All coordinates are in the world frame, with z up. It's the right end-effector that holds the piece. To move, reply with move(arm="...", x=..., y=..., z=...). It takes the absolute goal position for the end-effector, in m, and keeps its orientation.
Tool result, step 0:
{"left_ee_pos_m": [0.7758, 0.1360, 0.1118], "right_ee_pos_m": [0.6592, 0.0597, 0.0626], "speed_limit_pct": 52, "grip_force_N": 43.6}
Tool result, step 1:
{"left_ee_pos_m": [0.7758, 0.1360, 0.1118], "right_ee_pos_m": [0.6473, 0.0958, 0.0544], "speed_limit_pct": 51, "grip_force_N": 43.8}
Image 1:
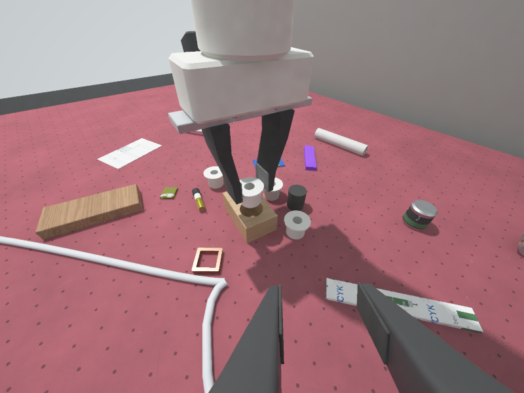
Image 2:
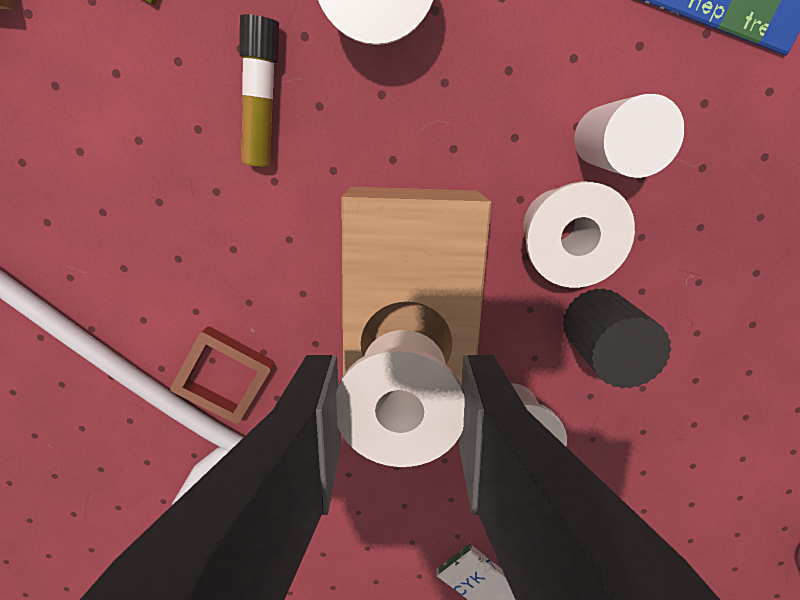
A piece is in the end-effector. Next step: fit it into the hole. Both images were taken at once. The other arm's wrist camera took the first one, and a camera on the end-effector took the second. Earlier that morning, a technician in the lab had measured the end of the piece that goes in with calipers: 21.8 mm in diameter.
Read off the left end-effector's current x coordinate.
0.7758

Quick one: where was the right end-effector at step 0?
[0.6592, 0.0597, 0.0626]

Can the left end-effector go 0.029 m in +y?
move(arm="left", x=0.7758, y=0.1650, z=0.1118)
